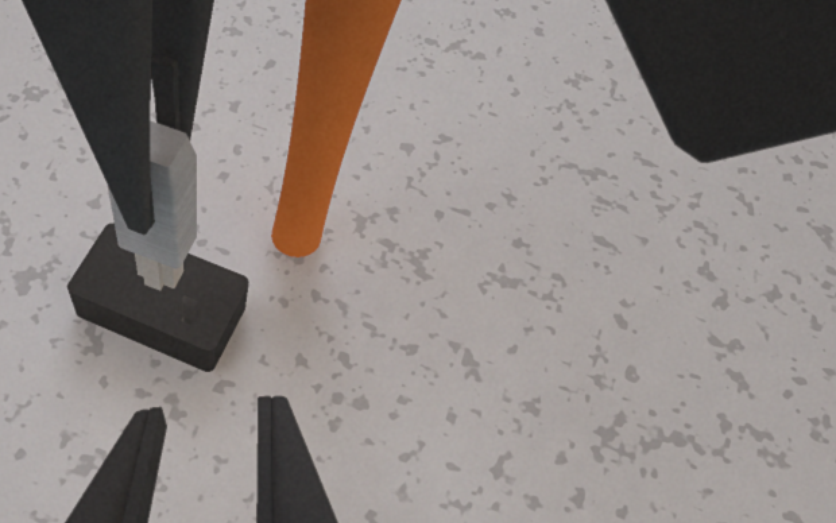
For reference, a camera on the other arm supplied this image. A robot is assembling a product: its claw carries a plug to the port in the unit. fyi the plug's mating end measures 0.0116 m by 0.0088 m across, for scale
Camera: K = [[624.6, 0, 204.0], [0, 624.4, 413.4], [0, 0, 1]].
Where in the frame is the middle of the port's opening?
[195, 310]
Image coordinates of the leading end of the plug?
[160, 273]
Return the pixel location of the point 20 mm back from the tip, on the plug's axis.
[156, 229]
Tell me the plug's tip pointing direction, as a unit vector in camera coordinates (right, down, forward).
[-0.01, 0.37, 0.93]
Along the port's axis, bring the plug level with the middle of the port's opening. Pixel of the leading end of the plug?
[165, 318]
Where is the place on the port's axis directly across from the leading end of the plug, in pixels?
[195, 264]
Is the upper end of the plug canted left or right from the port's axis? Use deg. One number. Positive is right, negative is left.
0
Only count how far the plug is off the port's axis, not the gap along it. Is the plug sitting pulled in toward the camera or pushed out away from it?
Pulled in toward the camera, 2.6 mm.
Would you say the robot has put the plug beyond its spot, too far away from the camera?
No
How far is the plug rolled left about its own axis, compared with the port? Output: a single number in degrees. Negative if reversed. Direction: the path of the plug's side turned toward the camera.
-1
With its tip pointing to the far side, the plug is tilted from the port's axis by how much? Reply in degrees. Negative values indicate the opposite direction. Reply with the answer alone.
0
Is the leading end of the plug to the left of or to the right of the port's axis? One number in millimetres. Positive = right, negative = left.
-10.2
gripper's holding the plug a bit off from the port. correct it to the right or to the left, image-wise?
to the right
